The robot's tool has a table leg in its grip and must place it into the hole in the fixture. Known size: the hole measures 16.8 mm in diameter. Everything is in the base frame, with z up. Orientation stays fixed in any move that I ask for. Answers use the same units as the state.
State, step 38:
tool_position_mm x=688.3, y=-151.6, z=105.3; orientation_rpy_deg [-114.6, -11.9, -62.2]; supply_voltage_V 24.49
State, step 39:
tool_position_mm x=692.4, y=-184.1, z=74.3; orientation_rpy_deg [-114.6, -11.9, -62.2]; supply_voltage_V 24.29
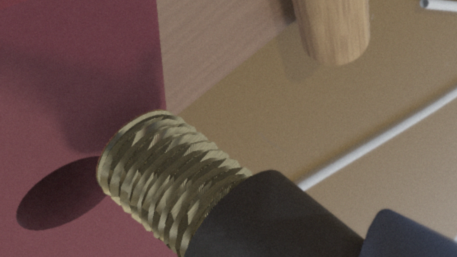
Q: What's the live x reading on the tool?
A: 692.4 mm
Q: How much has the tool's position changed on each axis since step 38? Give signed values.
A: x=4.1, y=-32.5, z=-31.0
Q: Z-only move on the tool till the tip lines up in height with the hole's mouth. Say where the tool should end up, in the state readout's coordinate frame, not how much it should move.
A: x=692.4, y=-184.1, z=69.4
